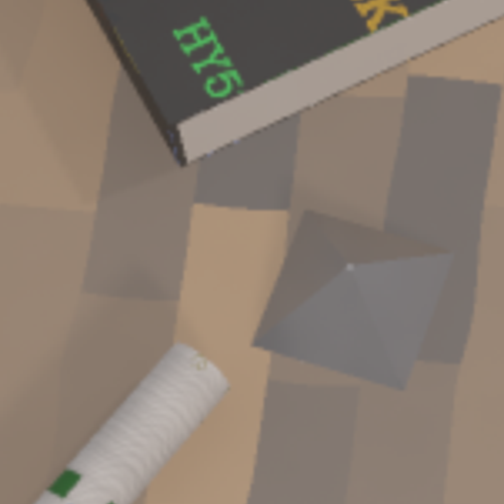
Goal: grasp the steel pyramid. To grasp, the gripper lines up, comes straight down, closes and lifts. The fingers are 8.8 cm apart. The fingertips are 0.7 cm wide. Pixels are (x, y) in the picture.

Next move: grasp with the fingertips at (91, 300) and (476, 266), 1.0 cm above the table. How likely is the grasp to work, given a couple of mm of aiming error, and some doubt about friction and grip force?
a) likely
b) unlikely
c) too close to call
b
